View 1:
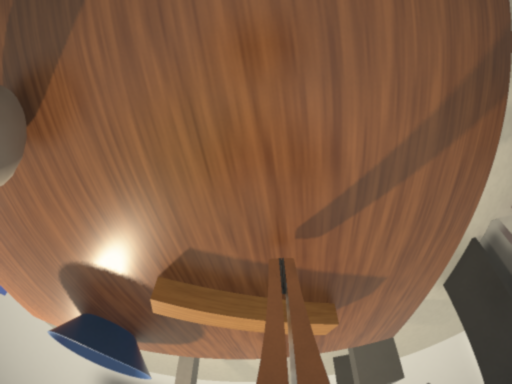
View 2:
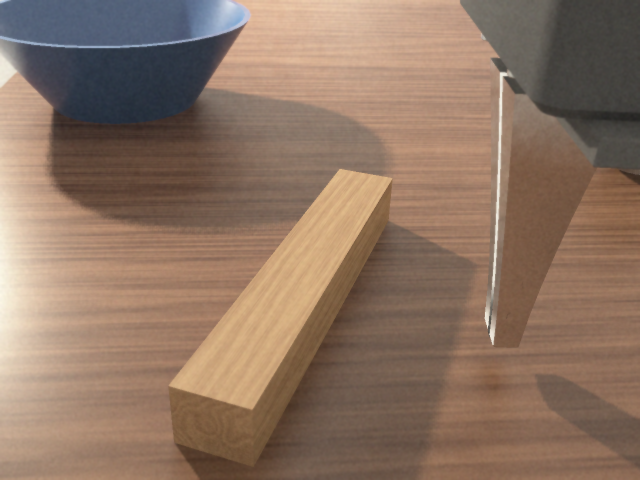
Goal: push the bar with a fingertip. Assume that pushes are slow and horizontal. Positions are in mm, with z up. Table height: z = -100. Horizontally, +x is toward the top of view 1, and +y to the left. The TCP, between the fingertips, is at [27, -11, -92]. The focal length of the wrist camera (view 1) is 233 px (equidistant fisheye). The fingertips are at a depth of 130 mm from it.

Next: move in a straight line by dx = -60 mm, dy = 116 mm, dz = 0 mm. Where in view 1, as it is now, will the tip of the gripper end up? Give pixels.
[135, 298]

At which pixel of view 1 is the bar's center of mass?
[248, 313]

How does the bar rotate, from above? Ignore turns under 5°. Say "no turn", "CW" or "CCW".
CCW

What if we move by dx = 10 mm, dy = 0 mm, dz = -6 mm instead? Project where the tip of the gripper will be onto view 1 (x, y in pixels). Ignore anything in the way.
[281, 242]

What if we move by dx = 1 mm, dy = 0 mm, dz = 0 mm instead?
[281, 261]
